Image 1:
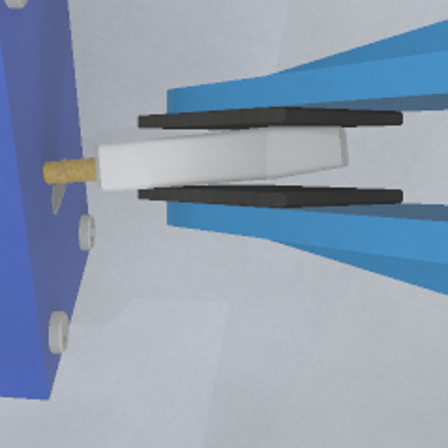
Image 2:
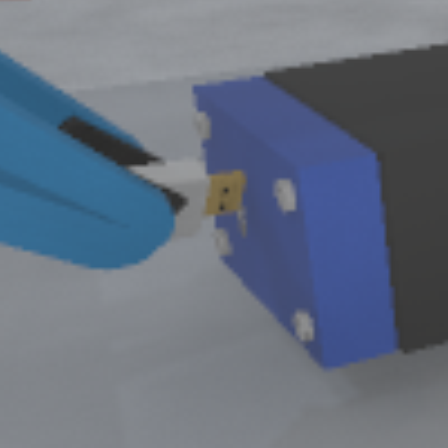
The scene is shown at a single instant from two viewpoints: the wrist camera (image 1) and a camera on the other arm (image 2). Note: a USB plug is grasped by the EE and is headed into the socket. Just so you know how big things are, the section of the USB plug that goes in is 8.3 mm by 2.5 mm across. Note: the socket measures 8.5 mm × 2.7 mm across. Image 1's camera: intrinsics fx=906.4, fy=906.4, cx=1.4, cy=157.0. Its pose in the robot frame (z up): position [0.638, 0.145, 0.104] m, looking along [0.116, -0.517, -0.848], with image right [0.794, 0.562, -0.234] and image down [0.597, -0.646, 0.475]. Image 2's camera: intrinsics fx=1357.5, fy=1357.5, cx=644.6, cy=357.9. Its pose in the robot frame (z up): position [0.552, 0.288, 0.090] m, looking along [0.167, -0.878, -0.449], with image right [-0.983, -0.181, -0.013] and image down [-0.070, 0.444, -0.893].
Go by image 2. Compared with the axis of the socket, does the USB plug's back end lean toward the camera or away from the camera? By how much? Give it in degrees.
toward, 10.1°
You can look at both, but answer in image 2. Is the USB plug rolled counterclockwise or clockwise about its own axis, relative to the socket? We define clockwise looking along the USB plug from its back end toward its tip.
clockwise
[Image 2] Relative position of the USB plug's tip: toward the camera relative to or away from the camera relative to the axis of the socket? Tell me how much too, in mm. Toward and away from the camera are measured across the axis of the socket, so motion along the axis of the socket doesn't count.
toward, 6 mm
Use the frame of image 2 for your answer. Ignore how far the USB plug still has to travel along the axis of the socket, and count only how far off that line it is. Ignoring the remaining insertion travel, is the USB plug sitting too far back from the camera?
No.
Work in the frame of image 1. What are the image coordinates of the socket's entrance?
[59, 185]
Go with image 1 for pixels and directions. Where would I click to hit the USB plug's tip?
[54, 172]
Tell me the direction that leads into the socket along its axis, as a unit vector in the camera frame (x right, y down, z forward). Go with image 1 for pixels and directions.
[-0.96, 0.00, 0.27]
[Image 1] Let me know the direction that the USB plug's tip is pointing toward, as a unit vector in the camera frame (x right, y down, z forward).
[-0.91, 0.09, 0.41]
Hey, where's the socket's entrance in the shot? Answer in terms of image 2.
[240, 210]
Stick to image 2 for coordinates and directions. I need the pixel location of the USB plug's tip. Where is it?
[239, 190]
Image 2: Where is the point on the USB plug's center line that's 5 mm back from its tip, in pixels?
[210, 195]
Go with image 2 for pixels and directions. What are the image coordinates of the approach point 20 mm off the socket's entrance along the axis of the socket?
[117, 234]
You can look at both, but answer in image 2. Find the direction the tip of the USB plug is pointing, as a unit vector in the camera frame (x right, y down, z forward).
[0.75, -0.22, 0.62]
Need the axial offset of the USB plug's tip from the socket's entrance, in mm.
1 mm
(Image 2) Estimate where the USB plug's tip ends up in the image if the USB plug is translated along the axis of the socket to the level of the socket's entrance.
[244, 189]
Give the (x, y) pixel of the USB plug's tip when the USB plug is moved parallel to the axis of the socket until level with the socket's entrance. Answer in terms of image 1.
[48, 172]
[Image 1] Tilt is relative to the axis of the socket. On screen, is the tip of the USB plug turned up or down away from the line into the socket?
down
